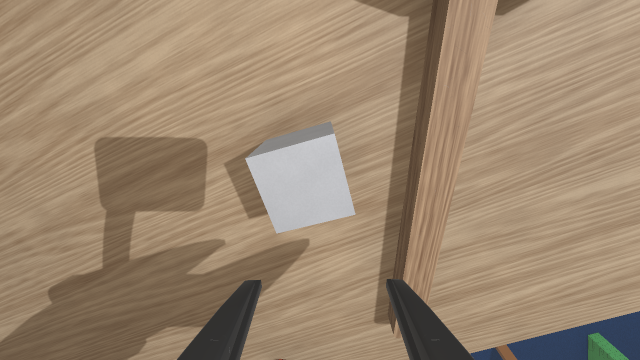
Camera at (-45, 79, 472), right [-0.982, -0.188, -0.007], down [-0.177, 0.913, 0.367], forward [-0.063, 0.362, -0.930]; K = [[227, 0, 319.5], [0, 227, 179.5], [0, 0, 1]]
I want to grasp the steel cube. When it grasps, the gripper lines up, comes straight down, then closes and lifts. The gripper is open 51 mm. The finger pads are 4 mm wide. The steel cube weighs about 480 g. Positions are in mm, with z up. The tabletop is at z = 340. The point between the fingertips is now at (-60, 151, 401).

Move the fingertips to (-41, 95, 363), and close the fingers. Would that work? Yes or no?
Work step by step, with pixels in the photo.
Open fingertips: (253, 126) and (361, 124)
Their height above the table: 23 mm
Way in: clear.
The fingers overlap it by 16 mm from their tips.
They meet a corner or a slope.
That's too steep for friction to hold.
Answer: No

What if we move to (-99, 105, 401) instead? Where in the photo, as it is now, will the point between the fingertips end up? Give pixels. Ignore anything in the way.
(458, 200)
